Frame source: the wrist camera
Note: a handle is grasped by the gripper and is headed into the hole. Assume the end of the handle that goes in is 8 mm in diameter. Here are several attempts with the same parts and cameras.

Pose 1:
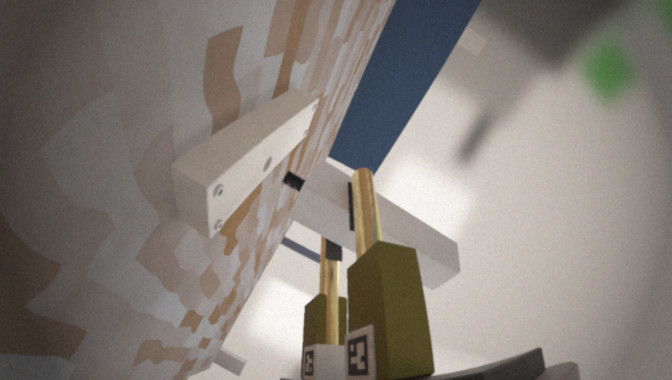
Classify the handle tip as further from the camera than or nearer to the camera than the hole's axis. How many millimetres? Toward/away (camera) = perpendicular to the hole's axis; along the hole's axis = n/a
further, 1.3 mm
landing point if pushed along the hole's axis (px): (267, 166)

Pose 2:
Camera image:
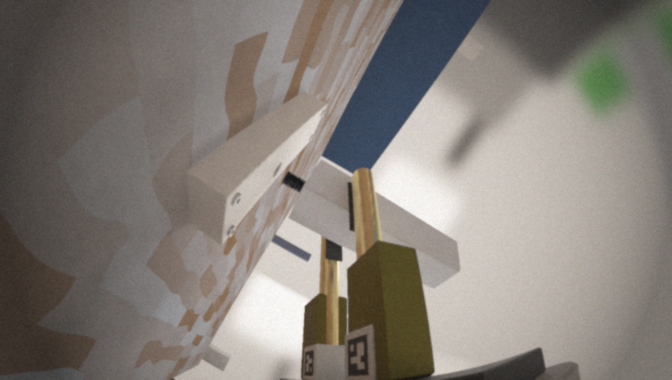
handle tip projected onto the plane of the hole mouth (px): (275, 171)

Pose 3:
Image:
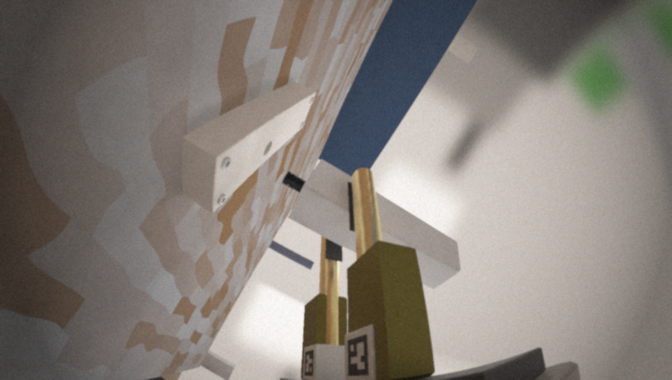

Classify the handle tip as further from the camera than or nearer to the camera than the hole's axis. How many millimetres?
nearer, 6.8 mm
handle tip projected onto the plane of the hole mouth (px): (256, 161)

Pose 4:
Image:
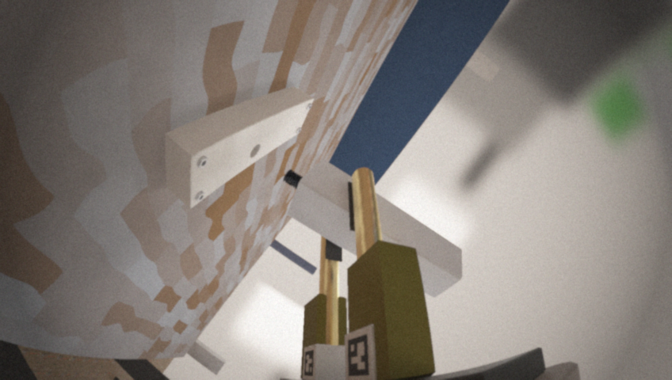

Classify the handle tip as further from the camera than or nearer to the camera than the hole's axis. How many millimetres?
nearer, 1.1 mm
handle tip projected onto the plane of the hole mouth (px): (253, 152)

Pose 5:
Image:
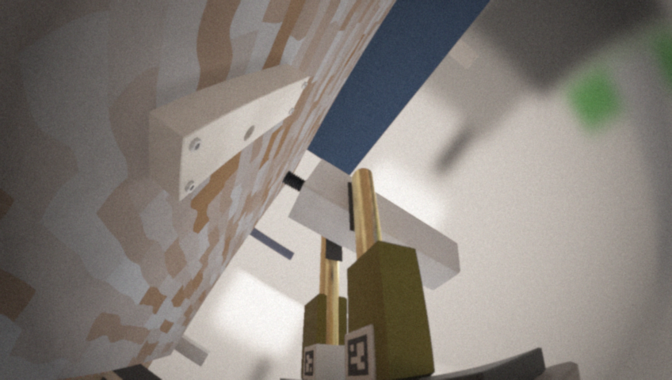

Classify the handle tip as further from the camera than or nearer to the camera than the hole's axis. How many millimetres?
further, 9.3 mm
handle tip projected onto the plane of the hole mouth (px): (245, 149)

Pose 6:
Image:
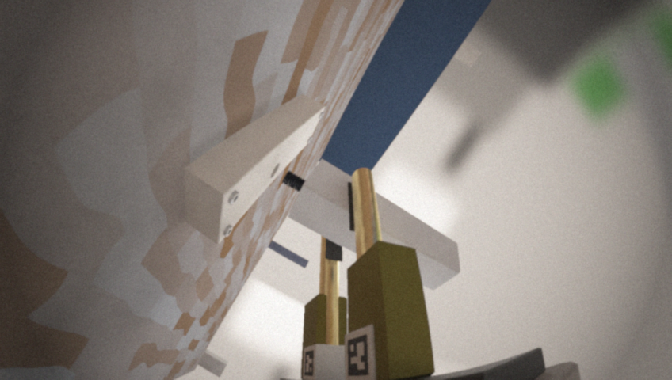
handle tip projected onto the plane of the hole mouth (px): (275, 170)

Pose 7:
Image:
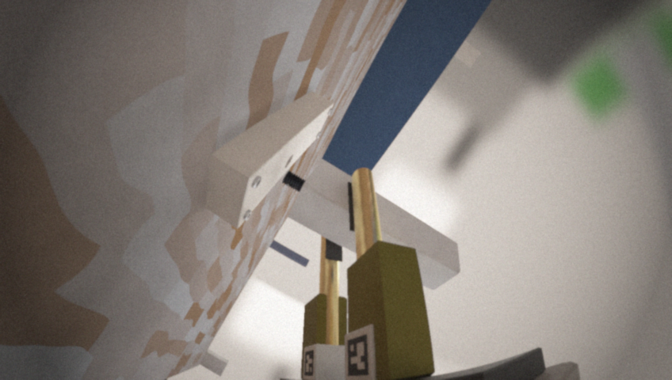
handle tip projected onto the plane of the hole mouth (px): (279, 172)

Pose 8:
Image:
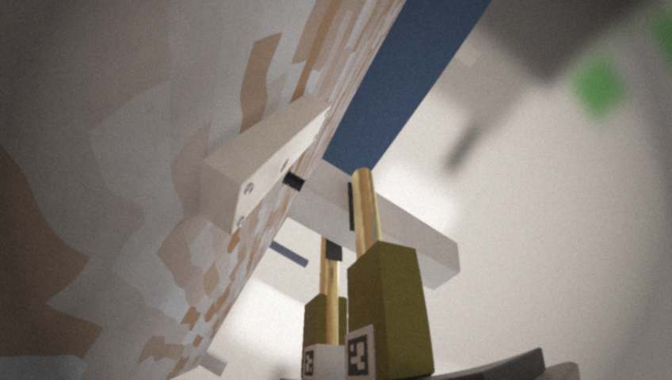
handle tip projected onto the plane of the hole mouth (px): (278, 172)
